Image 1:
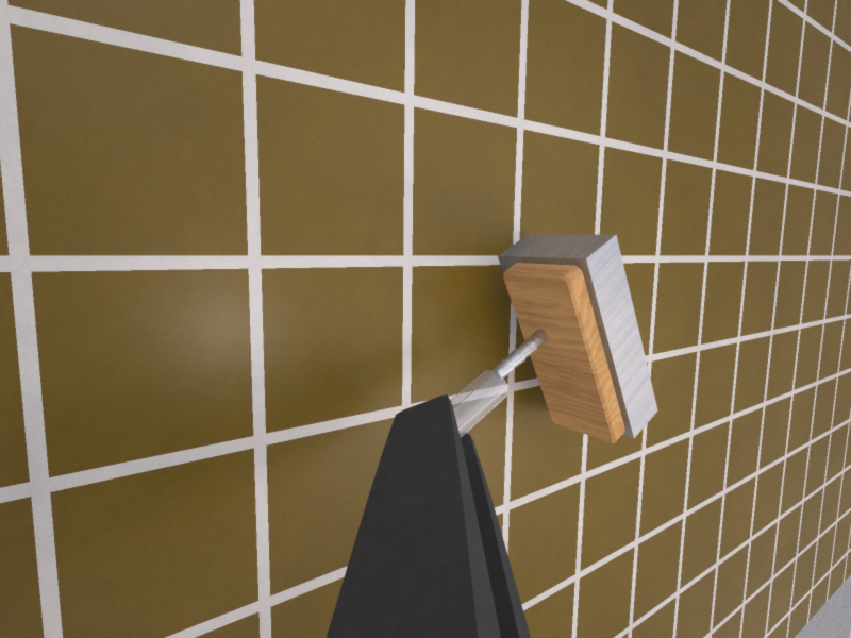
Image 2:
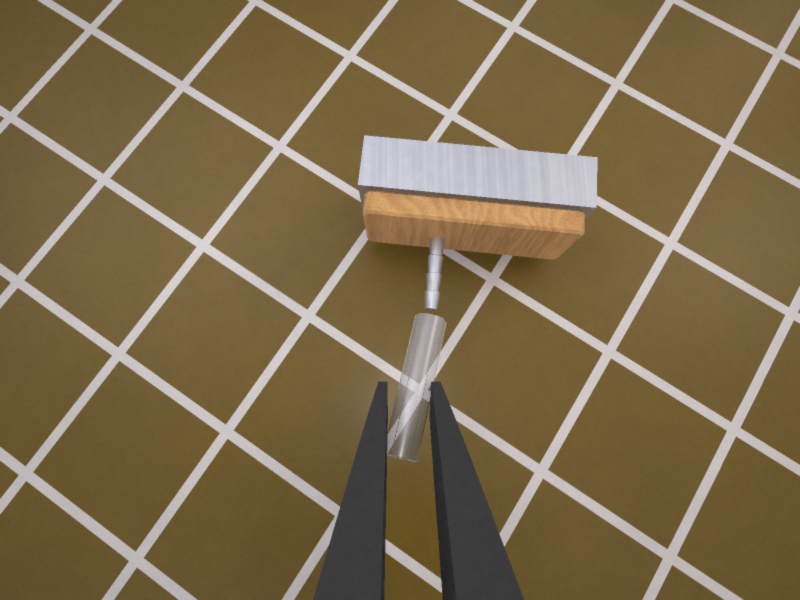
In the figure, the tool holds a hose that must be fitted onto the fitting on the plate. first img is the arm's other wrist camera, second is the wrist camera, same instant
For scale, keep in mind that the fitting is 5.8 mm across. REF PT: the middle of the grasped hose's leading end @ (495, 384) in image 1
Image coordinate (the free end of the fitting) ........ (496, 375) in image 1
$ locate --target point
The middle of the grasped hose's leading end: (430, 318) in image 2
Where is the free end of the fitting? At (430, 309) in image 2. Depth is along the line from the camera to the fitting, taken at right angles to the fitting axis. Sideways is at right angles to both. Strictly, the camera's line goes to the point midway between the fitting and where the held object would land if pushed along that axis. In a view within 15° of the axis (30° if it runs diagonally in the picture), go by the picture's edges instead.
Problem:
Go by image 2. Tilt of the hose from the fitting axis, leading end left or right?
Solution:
right

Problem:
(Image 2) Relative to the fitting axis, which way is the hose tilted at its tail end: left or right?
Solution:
left

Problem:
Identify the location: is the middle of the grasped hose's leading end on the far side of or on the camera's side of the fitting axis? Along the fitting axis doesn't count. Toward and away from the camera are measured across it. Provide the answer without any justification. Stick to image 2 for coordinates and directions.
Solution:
camera's side

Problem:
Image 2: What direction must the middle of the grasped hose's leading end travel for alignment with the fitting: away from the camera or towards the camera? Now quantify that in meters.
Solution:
0.0032 m away

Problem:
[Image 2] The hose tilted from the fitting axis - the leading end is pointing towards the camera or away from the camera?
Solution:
away

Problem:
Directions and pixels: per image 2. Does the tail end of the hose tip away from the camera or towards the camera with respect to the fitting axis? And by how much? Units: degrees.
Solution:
9 degrees towards
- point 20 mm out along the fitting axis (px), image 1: (457, 409)
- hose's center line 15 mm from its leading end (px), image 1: (469, 406)
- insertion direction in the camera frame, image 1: [0.72, -0.52, 0.46]
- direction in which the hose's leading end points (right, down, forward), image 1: [0.67, -0.42, 0.62]
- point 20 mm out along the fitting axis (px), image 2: (425, 364)
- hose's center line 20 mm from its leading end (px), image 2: (418, 373)
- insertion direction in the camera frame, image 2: [0.10, -0.97, 0.21]
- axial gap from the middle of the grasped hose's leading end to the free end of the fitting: 0.0040 m
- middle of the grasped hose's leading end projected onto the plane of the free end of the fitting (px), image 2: (431, 307)
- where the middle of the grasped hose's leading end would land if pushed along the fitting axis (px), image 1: (502, 377)

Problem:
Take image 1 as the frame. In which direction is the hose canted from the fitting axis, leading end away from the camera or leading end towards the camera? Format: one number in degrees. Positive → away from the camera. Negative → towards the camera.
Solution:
11

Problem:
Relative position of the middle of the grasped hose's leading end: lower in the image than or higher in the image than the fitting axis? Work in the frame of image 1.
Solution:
lower
